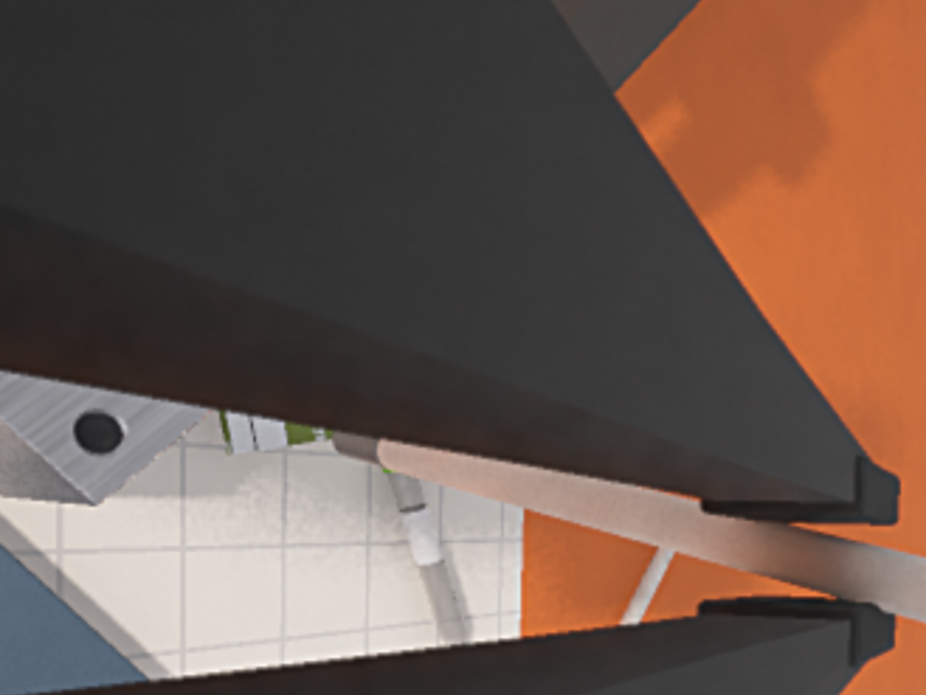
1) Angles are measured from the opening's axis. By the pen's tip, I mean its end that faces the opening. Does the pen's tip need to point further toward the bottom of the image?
Yes
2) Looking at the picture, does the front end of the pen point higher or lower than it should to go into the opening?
higher
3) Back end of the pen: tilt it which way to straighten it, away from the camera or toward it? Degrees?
Away from the camera, 4.8°
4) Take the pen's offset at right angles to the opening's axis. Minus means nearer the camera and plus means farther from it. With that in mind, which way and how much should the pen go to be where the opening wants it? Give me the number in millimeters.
-5.2 mm
